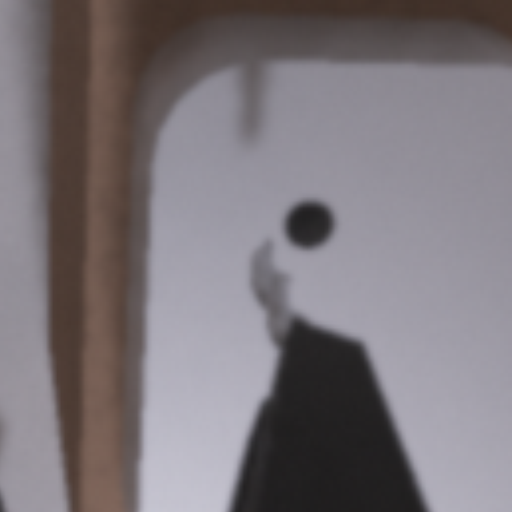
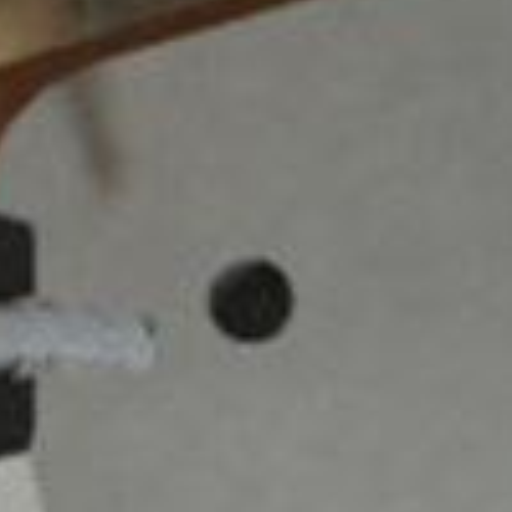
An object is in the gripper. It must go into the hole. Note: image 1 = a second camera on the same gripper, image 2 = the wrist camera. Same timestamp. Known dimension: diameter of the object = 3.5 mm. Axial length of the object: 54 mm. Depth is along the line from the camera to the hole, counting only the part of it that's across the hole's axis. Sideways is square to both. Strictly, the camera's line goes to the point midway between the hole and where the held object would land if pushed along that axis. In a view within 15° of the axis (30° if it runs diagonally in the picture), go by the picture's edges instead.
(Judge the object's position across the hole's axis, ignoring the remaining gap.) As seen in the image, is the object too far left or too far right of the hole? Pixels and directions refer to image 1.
Too far left
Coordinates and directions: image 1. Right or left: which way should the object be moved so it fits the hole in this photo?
right
